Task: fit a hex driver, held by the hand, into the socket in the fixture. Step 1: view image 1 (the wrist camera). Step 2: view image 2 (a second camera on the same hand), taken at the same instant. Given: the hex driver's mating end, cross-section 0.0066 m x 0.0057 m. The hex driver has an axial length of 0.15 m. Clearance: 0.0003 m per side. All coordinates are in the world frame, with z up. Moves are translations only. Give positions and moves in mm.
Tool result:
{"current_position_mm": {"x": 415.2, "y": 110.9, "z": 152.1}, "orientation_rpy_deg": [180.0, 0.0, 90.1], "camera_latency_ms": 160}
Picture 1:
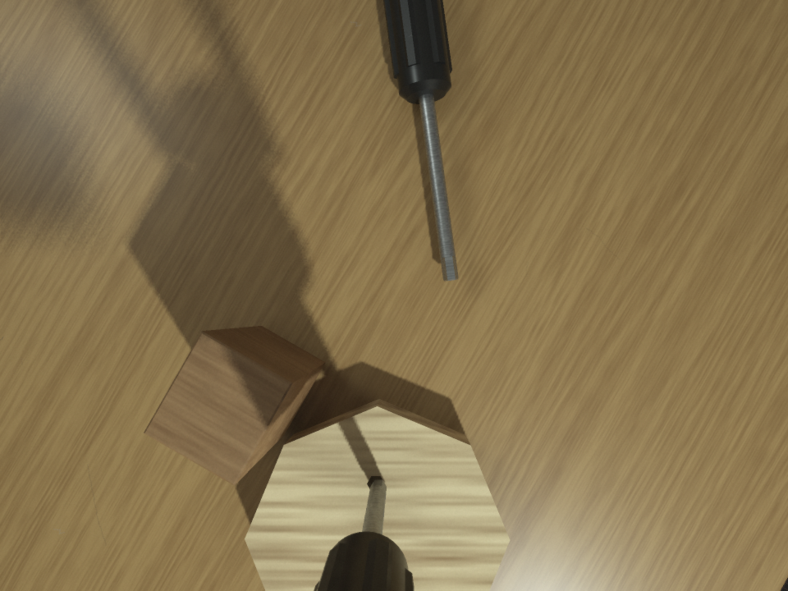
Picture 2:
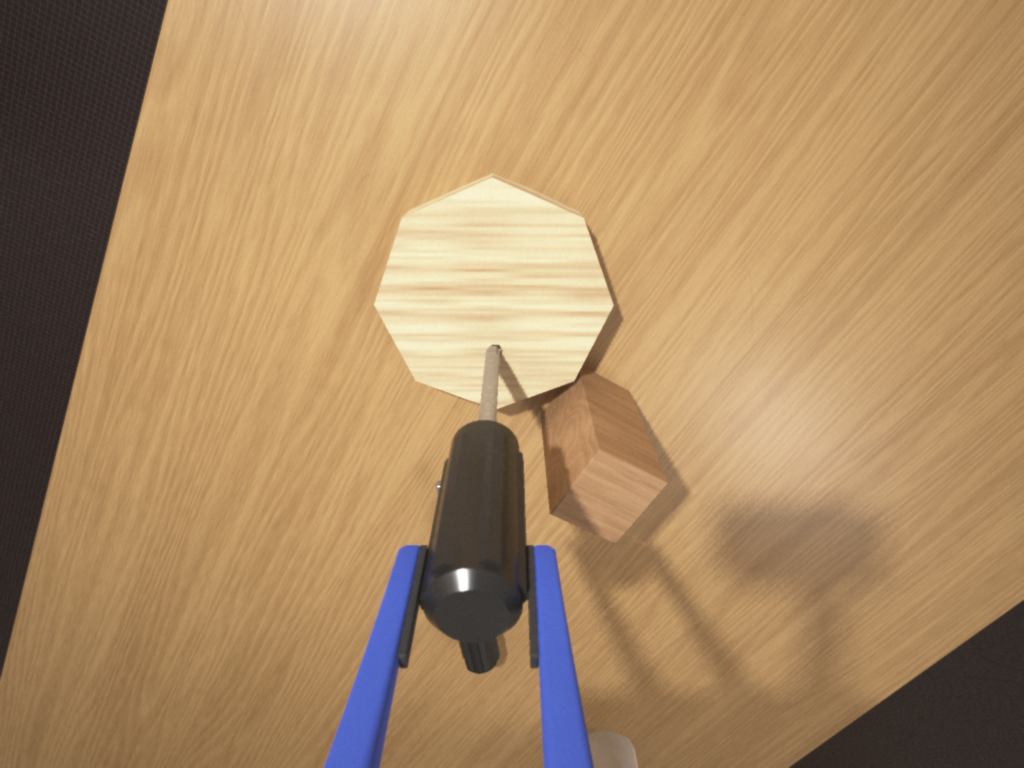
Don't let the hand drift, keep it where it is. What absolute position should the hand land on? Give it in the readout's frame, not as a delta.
{"x": 415.2, "y": 110.9, "z": 152.1}
